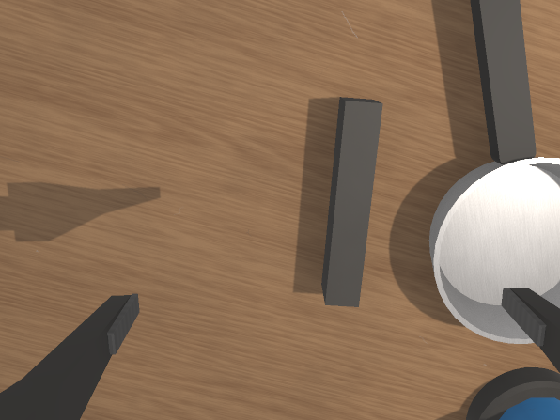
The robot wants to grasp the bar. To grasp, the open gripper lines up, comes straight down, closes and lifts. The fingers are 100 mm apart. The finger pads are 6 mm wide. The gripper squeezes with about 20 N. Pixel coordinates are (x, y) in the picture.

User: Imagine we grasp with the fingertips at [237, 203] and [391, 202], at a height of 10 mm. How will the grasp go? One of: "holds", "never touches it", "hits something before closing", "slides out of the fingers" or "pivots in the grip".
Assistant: holds
